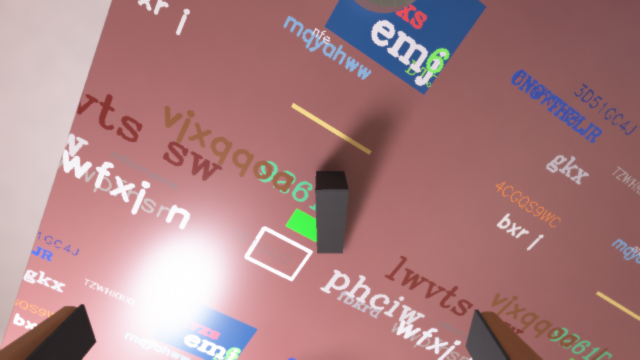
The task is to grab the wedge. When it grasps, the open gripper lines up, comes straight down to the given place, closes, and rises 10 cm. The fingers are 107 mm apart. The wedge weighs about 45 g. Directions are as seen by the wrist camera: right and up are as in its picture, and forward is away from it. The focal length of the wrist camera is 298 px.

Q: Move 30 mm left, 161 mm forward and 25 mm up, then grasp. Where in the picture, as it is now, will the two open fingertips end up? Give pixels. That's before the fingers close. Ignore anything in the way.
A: (204, 198) and (334, 200)

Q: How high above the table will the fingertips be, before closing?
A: 25 mm

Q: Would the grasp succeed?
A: No.

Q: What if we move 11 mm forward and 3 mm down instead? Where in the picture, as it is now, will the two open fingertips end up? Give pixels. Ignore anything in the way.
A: (117, 316) and (452, 320)

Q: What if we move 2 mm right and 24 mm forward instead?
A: (148, 290) and (441, 294)
